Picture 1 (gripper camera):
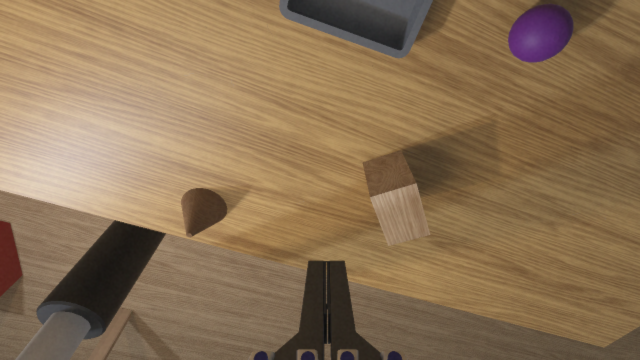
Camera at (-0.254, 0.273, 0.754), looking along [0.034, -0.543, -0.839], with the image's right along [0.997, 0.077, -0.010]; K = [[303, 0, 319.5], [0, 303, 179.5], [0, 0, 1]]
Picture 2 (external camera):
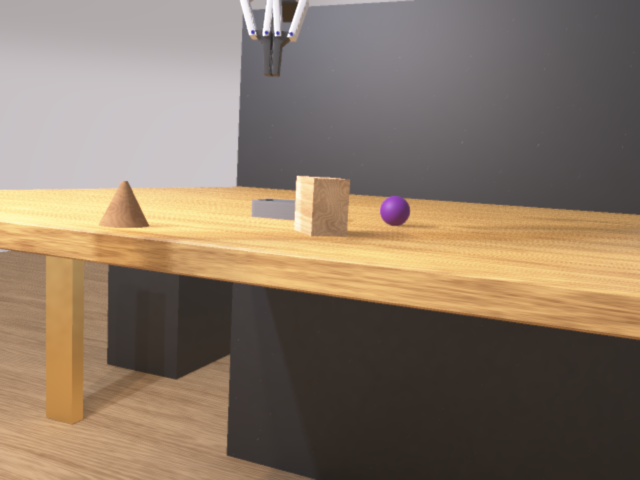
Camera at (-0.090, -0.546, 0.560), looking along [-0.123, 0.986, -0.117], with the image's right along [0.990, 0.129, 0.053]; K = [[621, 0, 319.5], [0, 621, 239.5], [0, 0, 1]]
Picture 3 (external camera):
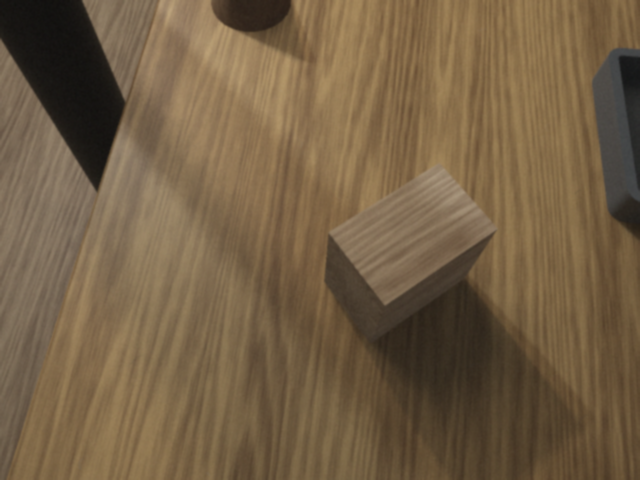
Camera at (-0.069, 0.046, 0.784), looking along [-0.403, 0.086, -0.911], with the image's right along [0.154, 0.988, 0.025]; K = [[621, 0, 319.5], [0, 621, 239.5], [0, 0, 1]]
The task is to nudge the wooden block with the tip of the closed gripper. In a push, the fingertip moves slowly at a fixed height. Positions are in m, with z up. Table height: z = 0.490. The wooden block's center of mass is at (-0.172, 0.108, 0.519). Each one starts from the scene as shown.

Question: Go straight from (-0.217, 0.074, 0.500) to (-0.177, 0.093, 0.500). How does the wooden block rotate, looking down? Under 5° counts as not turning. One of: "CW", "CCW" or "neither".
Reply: CCW

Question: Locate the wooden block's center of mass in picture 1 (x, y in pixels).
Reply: (394, 196)

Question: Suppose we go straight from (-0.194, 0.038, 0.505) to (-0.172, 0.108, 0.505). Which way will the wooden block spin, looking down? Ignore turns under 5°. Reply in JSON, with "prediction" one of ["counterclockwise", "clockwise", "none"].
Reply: {"prediction": "counterclockwise"}

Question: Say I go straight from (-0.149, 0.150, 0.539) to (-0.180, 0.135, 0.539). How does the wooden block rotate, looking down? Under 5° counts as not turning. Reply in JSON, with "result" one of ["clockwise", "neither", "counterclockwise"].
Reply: {"result": "counterclockwise"}
